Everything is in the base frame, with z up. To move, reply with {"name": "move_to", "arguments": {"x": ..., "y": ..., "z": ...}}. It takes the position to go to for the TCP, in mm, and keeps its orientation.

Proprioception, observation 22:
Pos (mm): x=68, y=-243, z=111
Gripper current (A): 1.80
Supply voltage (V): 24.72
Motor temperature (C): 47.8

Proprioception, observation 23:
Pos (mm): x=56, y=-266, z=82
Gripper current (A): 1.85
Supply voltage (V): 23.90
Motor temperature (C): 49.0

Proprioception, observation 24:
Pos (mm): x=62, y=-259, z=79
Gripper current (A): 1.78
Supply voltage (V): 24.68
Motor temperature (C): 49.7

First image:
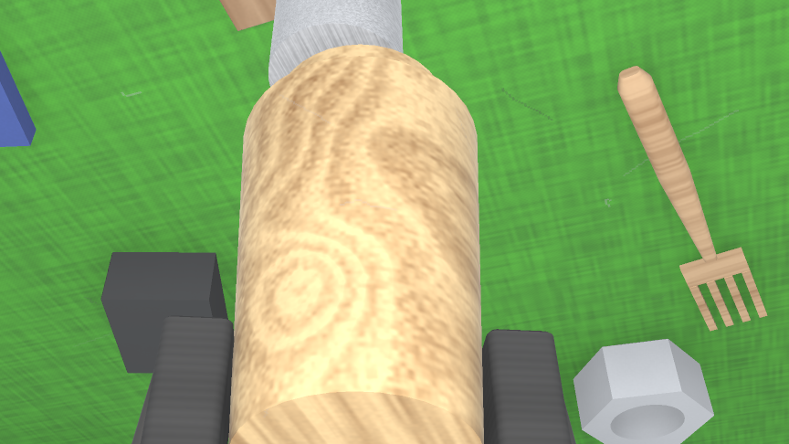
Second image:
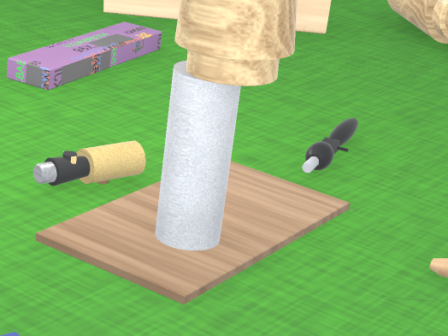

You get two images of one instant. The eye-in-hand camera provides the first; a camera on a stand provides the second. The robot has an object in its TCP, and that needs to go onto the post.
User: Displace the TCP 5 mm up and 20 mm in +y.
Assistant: {"name": "move_to", "arguments": {"x": 62, "y": -239, "z": 84}}
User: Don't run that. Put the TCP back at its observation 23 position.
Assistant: {"name": "move_to", "arguments": {"x": 56, "y": -266, "z": 82}}
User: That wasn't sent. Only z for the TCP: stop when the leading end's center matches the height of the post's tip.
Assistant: {"name": "move_to", "arguments": {"x": 62, "y": -259, "z": 78}}
